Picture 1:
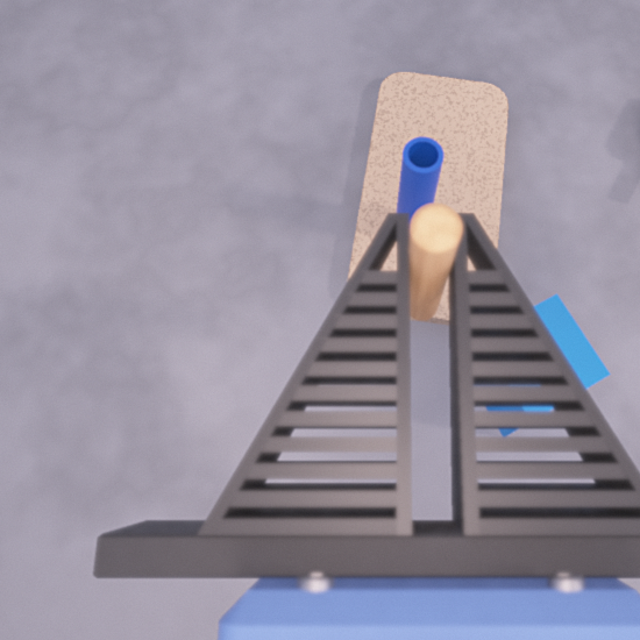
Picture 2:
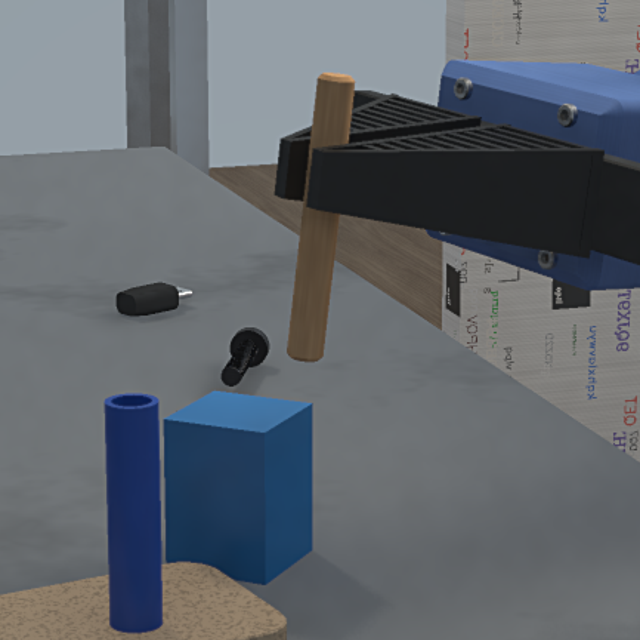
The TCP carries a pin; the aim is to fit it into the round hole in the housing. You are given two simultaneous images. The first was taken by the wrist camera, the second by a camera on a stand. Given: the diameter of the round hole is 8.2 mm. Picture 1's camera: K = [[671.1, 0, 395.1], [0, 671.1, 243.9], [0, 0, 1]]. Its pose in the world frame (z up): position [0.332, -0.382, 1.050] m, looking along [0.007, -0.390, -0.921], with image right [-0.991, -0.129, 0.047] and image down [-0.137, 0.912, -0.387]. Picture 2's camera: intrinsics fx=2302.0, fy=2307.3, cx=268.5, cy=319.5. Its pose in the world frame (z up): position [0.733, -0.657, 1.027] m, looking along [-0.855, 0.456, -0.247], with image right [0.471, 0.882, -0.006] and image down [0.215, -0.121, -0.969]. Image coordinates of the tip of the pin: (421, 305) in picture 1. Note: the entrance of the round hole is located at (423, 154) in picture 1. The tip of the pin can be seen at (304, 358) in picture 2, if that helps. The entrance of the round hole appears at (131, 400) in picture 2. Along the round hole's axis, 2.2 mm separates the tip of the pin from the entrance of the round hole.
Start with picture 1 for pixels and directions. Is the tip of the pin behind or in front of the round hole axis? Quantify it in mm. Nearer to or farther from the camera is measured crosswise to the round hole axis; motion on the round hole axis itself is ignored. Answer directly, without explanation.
In front, 41.4 mm
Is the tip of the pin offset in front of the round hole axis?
Yes
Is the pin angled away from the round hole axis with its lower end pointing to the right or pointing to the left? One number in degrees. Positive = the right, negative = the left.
1
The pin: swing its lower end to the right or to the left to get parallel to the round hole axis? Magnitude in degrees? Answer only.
Left, 1°
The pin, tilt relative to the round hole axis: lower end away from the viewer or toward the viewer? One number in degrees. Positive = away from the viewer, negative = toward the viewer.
6
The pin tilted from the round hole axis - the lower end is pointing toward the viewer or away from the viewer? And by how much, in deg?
Away, 6°
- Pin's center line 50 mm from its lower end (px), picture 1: (433, 243)
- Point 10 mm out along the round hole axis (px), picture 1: (426, 134)
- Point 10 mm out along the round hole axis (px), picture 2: (130, 352)
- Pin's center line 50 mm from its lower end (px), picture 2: (331, 122)
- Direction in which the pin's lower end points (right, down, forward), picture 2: [-0.11, 0.97, 0.22]
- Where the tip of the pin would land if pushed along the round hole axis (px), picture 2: (304, 368)
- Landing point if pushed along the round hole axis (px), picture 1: (421, 308)
